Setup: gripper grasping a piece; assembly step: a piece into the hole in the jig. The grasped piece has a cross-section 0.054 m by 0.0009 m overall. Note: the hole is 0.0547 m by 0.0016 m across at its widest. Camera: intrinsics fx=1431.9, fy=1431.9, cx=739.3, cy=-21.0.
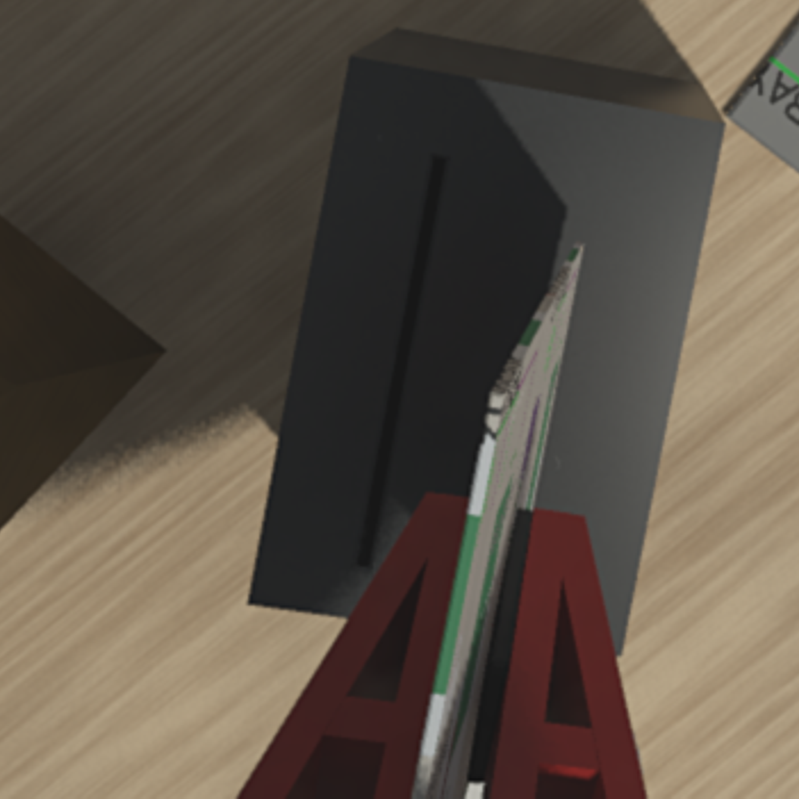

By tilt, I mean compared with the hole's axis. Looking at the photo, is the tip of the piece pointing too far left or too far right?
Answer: It's pointing too far right.

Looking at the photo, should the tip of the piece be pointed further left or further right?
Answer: It should be pointed further left.

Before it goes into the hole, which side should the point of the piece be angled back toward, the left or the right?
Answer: It should be angled back toward the left.

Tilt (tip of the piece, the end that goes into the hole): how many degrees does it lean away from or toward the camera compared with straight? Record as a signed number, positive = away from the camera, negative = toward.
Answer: 6°

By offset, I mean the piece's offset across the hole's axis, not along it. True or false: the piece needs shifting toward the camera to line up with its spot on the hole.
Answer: True

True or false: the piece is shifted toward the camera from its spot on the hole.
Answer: False

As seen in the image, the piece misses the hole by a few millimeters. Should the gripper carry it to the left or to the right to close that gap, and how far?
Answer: To the left, 19.9 mm

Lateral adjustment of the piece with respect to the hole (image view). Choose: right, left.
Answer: Left
